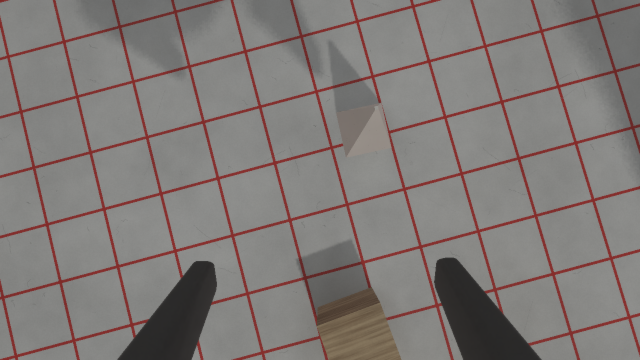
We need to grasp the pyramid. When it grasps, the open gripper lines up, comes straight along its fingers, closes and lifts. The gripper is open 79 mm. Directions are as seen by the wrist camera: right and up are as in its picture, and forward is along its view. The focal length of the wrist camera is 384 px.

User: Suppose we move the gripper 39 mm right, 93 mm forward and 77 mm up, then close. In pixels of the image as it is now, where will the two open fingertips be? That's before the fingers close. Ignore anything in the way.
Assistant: (321, 109) and (453, 107)

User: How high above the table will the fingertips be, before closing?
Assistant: 41 mm

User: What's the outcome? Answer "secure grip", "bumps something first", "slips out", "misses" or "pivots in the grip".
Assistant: secure grip

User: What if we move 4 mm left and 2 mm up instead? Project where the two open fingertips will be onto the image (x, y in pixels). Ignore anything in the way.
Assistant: (204, 269) and (423, 266)

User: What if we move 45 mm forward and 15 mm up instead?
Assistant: (241, 220) and (406, 217)

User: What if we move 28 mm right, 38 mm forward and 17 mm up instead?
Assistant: (299, 217) and (472, 215)

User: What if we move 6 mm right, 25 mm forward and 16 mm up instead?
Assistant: (244, 222) and (430, 220)
